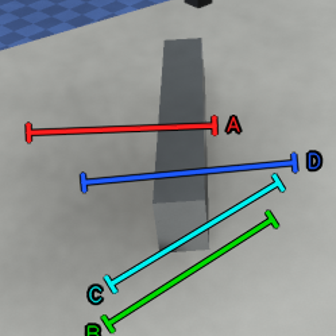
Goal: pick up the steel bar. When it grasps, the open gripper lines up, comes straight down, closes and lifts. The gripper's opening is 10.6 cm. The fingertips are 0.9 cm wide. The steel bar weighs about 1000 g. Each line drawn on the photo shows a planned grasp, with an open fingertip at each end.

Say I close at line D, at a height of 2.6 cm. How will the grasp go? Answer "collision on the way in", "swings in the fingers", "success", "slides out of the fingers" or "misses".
swings in the fingers
